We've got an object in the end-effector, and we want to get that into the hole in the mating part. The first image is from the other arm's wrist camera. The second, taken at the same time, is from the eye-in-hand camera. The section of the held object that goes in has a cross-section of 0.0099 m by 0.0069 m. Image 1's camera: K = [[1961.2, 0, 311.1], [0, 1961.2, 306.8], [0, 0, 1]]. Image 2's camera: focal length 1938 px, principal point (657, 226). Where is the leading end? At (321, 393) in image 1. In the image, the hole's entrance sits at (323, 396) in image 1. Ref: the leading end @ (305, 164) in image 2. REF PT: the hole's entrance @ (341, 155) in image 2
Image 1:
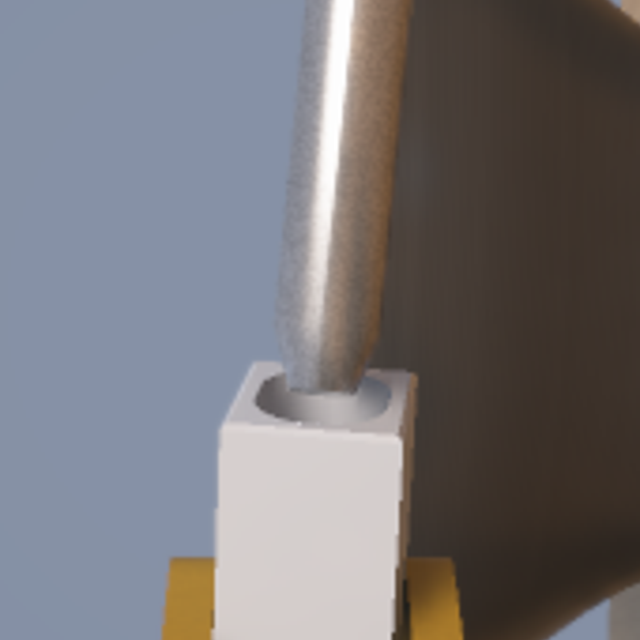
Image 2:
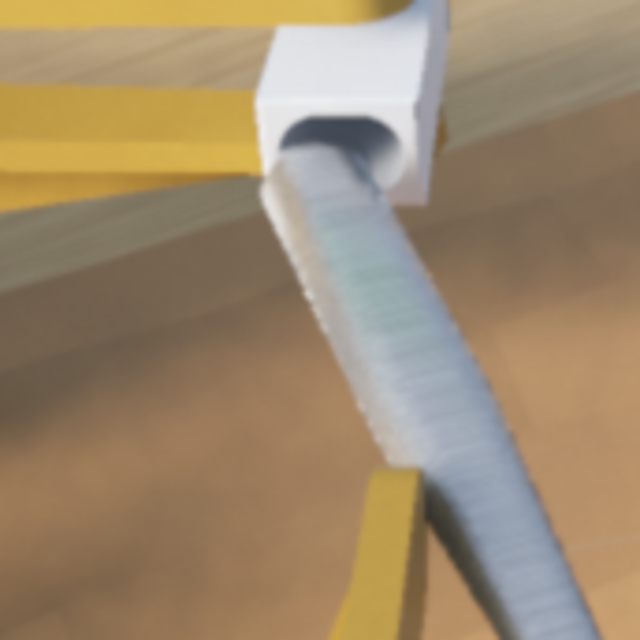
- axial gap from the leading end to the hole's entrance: 1.2 mm
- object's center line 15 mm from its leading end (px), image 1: (343, 166)
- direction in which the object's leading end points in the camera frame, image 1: [-0.10, 0.99, -0.11]
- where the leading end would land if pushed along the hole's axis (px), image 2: (307, 157)
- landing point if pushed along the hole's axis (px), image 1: (321, 411)
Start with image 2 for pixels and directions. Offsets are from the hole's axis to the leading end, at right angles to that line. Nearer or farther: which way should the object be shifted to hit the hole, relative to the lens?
Nearer
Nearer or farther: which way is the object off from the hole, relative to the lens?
Farther
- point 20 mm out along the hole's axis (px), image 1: (337, 98)
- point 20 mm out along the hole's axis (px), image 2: (315, 275)
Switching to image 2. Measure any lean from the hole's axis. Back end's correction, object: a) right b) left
b
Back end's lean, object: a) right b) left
a
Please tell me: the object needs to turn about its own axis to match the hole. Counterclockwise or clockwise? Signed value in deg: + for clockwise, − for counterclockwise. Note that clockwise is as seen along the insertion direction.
0
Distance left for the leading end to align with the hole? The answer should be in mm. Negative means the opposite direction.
-3.1
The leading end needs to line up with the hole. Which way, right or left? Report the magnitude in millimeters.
3.1 mm right
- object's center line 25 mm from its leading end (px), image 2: (381, 310)
